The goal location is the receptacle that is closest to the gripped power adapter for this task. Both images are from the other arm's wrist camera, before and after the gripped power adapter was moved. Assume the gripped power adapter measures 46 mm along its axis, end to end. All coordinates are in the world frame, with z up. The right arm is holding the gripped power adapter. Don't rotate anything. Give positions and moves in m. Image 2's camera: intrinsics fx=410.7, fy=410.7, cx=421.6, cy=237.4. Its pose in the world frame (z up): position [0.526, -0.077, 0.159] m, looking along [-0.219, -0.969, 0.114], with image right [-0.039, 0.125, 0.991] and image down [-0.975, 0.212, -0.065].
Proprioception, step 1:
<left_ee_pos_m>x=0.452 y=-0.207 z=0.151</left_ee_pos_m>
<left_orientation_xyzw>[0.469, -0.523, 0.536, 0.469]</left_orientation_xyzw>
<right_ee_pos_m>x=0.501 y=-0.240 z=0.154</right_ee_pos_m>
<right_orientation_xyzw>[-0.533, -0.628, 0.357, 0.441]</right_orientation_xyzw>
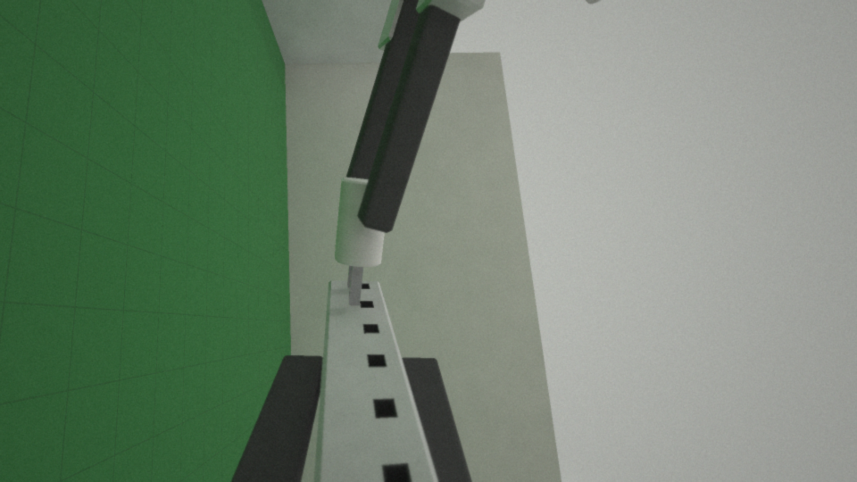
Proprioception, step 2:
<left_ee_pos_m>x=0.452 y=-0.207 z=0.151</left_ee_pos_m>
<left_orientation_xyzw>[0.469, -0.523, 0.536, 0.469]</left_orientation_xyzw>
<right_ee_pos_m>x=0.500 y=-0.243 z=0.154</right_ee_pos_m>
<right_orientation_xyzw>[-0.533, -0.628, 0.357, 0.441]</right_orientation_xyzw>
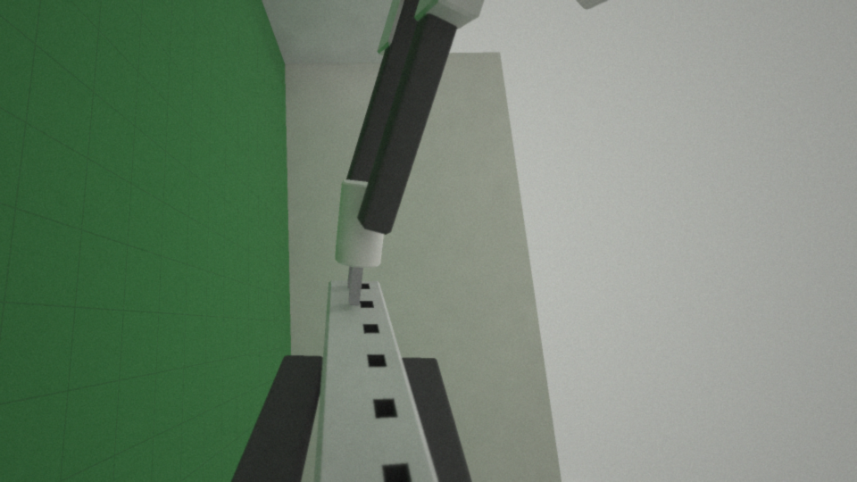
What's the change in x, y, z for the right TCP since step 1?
x=-0.001 y=-0.003 z=0.000
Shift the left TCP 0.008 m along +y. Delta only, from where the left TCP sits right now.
x=0.000 y=0.008 z=0.000
